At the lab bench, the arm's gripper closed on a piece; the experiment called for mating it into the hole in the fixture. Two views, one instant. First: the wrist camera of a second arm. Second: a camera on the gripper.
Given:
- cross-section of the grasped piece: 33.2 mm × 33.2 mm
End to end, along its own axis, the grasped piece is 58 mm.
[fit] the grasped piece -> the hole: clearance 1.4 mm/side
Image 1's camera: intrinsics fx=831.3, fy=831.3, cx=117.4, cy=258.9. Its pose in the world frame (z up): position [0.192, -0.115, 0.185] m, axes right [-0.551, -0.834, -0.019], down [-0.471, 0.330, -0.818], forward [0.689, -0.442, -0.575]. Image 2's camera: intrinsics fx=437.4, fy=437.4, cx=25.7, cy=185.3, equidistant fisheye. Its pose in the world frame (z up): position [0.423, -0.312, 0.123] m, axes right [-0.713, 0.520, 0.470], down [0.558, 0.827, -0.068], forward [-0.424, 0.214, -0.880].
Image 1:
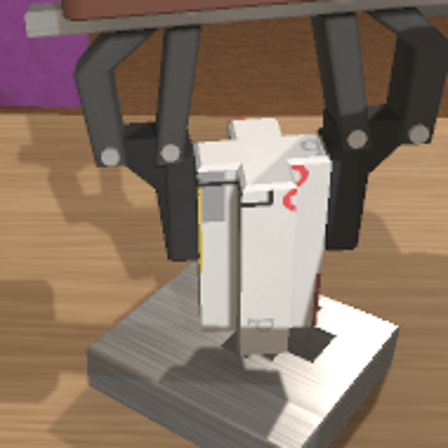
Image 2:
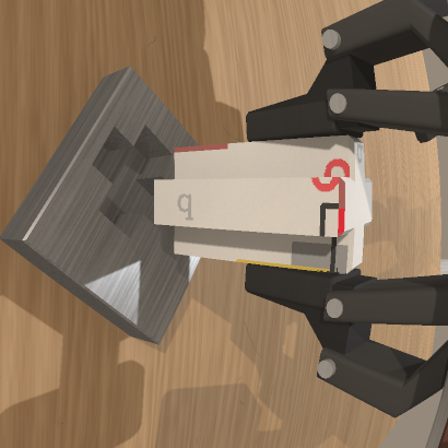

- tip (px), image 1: [255, 316]
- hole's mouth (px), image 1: [272, 326]
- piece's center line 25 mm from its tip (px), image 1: [257, 251]
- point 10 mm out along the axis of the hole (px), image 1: [275, 301]
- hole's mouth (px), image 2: [138, 180]
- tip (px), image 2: [184, 200]
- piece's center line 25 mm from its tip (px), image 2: [251, 201]
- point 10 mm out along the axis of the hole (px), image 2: [159, 177]
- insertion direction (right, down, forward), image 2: [-0.47, 0.07, 0.88]
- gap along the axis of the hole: 11.6 mm
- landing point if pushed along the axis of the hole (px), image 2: [159, 201]
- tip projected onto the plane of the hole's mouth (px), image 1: [252, 346]
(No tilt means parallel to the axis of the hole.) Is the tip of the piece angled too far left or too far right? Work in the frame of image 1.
Too far right
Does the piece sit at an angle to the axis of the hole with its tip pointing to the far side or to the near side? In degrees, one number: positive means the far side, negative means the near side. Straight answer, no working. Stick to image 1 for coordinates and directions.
5
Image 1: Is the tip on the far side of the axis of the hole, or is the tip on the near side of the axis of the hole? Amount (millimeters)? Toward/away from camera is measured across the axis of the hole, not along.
10.8 mm to the near side
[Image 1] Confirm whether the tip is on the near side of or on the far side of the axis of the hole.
near side
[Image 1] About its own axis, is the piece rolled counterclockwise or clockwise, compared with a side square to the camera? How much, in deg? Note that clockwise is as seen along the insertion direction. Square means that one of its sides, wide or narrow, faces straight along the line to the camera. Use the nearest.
9 deg counterclockwise
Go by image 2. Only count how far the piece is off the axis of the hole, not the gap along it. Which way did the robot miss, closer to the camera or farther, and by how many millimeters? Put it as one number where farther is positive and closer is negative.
+9.1 mm
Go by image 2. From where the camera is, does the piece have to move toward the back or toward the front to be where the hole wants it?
front
